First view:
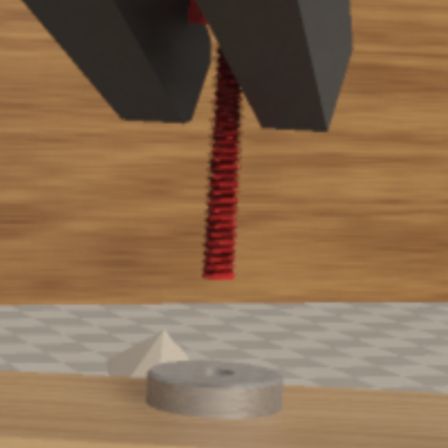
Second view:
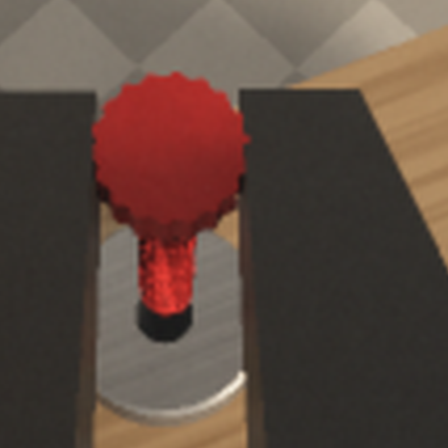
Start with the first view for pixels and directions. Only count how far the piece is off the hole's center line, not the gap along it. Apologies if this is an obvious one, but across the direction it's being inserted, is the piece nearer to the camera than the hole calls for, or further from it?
nearer
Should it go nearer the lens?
No
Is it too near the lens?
Yes
